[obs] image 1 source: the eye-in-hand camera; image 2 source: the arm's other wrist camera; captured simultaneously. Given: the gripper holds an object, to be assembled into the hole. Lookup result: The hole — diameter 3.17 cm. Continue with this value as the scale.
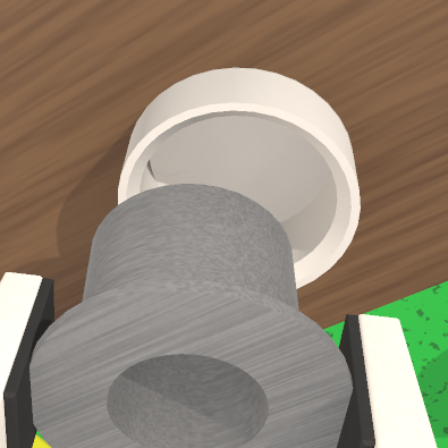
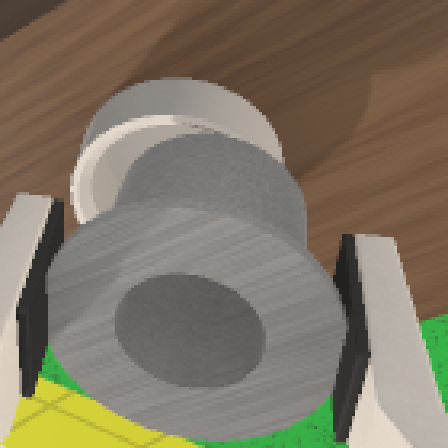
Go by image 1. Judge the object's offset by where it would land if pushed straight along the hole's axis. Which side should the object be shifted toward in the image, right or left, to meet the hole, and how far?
Right, 6.4 mm
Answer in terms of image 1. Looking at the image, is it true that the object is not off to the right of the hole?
Yes
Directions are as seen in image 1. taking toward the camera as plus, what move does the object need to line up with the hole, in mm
+5.4 mm
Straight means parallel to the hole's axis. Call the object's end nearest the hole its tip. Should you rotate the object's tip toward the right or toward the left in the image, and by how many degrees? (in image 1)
Toward the right, 3°
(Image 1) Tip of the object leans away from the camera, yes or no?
No
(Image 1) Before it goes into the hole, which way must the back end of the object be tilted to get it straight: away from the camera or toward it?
The back end must be tilted 4° toward the camera.
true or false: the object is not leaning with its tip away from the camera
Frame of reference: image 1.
true
